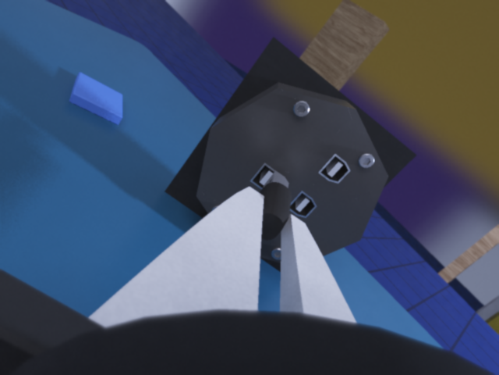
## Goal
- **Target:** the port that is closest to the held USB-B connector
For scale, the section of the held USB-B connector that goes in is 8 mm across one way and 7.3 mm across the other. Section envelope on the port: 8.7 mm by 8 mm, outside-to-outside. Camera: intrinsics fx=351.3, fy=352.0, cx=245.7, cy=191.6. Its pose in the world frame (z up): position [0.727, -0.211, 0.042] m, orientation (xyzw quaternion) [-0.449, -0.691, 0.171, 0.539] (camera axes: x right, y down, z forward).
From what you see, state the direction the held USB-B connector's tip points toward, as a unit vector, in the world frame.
[-0.99, 0.10, 0.14]
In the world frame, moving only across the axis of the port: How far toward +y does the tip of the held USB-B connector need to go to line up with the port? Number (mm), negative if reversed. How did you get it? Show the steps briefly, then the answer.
Move to the right ≈ -4.5 mm, along [0.09, 0.83, 0.55]
Move away from the viewer ≈ 0.1 mm, along [0.06, 0.55, -0.83]
y: -4.5 × 0.83 + 0.1 × 0.55 = -3.7 mm
Final answer: -3.7
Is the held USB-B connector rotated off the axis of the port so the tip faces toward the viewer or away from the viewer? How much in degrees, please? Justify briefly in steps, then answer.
Tip at (277, 182)
30 mm back along its center line: (268, 224)
If it were straight, that would be at (275, 216)
The difference has a component of 9.6 px away from the viewer
At about 2.78 px/mm, that's 9.6 / 2.78 = 3.5 mm
Its tail end leans asin(3.5 / 30) = 7° that way, so its tip points toward the viewer
Final answer: 7° toward
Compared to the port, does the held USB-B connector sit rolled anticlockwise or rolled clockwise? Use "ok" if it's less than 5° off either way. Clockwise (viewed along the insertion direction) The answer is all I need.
ok
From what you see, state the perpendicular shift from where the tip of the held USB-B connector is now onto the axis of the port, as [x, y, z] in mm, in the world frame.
[-0.4, -3.7, -2.6]
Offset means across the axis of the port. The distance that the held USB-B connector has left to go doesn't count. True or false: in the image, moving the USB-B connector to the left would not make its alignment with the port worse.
True
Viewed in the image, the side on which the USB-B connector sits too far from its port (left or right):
Right
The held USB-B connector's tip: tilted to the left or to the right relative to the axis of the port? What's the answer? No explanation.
Right
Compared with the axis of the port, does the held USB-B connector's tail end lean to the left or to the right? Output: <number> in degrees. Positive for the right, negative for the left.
-4
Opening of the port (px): (266, 178)
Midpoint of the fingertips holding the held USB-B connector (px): (272, 209)
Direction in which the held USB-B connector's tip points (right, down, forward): [0.17, -0.48, 0.86]
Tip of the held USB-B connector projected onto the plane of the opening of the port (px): (277, 179)
